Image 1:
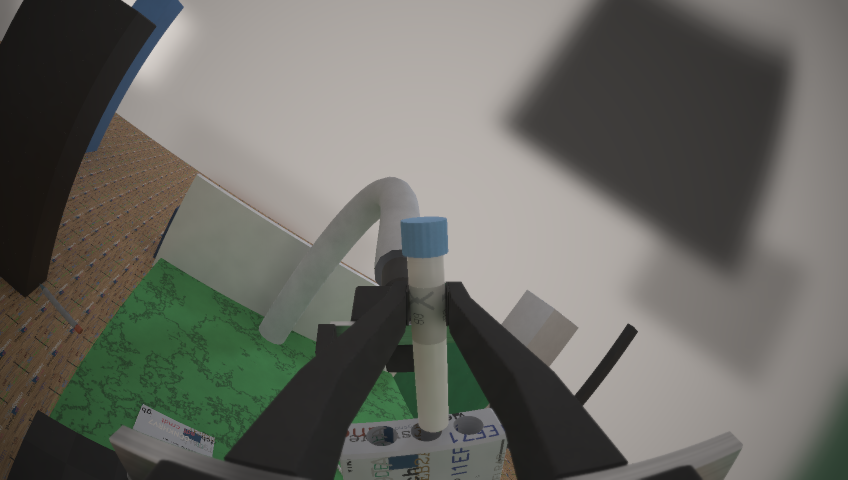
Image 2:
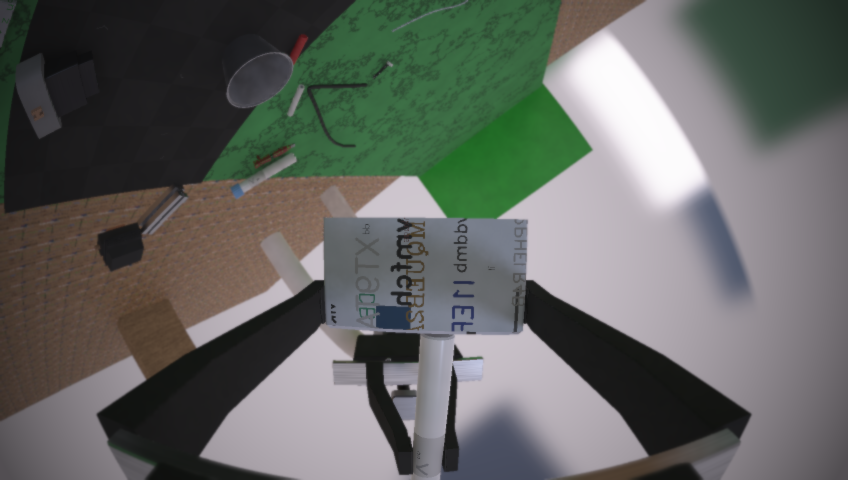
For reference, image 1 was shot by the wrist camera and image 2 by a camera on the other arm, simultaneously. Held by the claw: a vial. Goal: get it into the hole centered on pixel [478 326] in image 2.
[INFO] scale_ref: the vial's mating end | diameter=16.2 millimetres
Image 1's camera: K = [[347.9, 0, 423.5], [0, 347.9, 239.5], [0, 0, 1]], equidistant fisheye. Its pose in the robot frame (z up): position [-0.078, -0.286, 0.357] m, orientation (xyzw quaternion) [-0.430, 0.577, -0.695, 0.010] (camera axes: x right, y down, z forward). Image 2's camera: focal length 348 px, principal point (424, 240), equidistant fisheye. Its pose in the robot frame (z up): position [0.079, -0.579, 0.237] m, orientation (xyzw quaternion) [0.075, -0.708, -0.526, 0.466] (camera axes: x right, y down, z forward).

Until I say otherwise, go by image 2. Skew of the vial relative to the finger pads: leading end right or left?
right
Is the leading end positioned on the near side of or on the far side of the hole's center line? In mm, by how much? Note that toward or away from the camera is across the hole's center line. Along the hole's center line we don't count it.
near side, 3.1 mm
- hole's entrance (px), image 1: (468, 424)
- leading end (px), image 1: (433, 423)
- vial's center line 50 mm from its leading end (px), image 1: (429, 345)
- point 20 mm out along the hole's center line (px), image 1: (470, 397)
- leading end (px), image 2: (437, 332)
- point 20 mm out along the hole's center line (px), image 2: (476, 365)
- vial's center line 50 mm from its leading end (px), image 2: (430, 422)
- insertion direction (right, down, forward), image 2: [0.01, -1.00, -0.05]
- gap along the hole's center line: 2.5 mm
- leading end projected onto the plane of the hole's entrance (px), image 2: (438, 327)
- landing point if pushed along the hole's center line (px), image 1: (433, 427)
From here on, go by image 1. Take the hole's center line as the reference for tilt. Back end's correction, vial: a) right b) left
a
